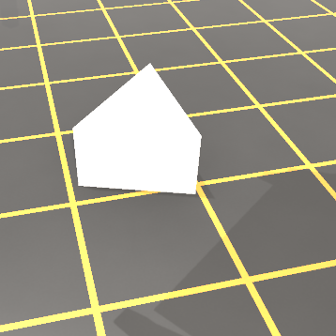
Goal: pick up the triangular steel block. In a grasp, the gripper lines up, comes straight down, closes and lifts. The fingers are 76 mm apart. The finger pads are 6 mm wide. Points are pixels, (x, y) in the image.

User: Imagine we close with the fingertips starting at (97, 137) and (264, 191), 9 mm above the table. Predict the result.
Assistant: It's held firmly, and lifts cleanly.
